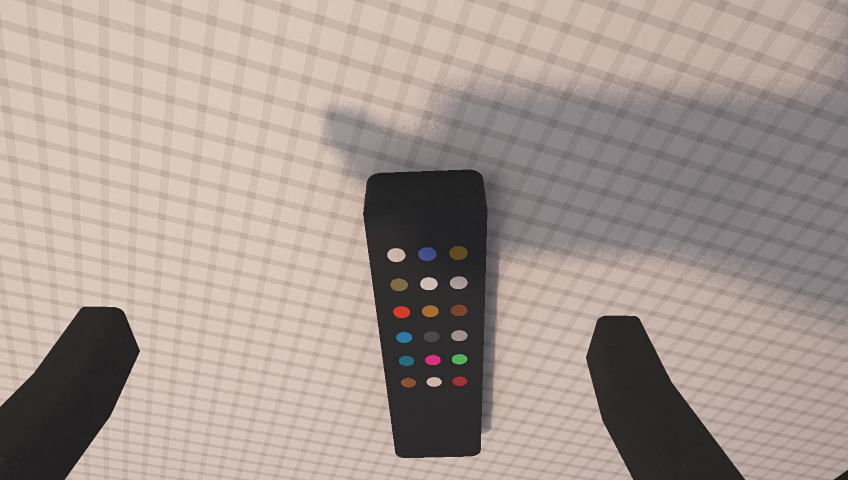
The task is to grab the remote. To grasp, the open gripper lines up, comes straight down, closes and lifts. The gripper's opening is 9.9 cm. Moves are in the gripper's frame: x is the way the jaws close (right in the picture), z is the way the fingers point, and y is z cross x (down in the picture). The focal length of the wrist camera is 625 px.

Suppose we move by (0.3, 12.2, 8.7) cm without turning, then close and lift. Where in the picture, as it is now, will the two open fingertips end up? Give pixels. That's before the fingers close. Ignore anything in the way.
(282, 367) and (503, 370)

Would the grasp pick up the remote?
No.

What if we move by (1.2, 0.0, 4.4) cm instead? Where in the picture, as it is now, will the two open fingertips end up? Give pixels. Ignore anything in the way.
(233, 209) and (600, 217)

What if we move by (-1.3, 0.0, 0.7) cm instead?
(86, 308) and (529, 315)

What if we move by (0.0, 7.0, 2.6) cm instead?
(221, 418) and (530, 422)

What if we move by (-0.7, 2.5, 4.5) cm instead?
(187, 273) and (520, 280)

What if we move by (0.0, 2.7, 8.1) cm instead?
(237, 204) and (527, 210)
